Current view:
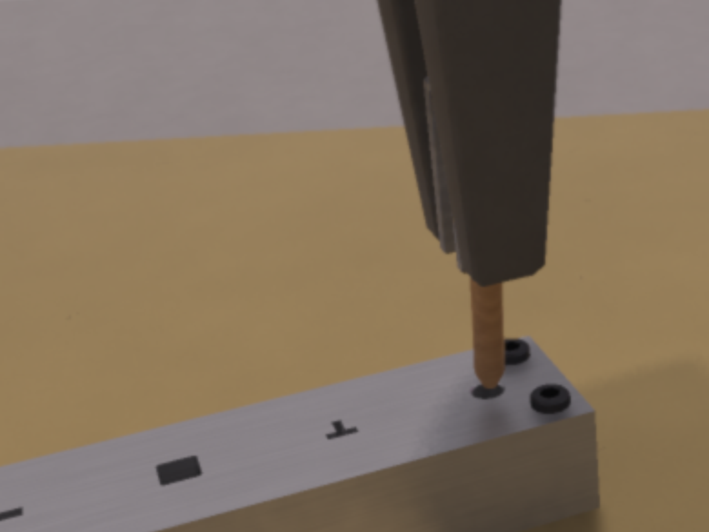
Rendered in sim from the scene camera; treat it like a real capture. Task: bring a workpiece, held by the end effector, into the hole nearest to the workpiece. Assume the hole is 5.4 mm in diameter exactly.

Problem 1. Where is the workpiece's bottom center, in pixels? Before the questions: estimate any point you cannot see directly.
(490, 384)

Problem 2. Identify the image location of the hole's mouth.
(487, 389)

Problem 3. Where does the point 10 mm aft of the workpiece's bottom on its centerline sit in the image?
(488, 336)

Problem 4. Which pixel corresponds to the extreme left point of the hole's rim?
(471, 391)

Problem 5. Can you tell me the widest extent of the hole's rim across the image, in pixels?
32

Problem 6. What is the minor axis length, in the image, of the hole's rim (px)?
16

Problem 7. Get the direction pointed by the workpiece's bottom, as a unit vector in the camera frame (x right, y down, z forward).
[-0.01, 0.83, 0.56]

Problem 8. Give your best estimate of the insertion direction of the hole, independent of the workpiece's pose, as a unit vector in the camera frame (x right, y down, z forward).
[0.05, 0.91, 0.42]

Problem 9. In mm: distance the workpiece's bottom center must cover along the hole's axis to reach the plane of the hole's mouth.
2.2 mm

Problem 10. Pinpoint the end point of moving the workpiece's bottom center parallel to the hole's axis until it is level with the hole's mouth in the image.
(491, 395)

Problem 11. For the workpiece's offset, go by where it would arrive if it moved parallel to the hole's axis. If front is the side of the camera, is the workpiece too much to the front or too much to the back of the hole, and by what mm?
Too much to the front, 1.9 mm.

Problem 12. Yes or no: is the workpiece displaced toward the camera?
Yes

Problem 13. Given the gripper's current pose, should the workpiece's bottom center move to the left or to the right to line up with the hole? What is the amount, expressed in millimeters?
0.5 mm left

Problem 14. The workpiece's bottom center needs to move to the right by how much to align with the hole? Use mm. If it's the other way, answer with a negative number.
-0.5

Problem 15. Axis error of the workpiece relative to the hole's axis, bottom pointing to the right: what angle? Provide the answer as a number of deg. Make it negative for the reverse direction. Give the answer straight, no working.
-2

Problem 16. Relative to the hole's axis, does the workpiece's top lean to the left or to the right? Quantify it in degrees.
2° right

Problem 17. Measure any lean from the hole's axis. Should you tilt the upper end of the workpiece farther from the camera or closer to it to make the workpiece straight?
farther

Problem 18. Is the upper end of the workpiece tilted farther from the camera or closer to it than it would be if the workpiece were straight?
closer
